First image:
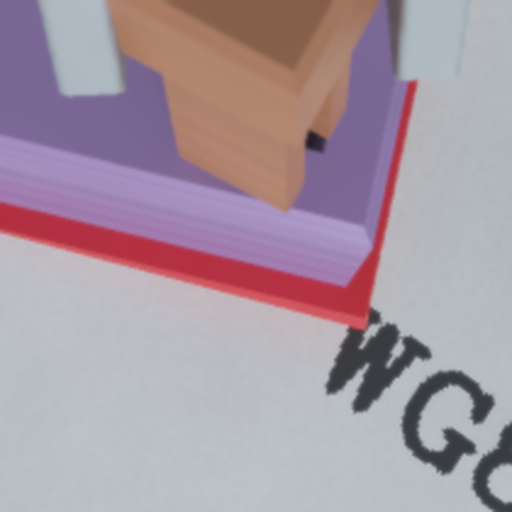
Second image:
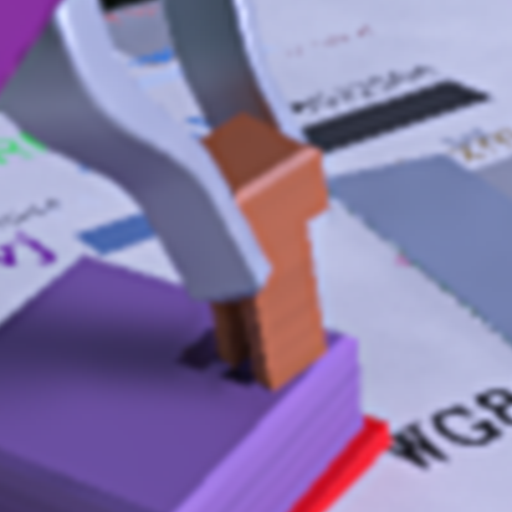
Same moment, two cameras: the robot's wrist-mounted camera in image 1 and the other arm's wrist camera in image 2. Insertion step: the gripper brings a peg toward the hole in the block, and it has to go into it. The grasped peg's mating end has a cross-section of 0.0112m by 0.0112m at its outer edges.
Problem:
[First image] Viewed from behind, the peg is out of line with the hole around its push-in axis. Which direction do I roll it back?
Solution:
Counterclockwise
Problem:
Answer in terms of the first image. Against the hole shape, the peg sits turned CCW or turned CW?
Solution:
CW
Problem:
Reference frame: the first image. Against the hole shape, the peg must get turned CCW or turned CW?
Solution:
CCW
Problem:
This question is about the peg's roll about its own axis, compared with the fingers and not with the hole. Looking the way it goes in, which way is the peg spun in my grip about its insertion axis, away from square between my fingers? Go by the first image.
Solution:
Clockwise
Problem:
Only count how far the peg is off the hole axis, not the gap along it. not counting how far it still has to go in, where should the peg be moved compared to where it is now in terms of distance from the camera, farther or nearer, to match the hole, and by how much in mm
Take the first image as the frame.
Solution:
farther, 6.4 mm
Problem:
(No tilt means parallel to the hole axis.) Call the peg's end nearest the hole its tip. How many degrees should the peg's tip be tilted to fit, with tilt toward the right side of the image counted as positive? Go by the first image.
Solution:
-7°
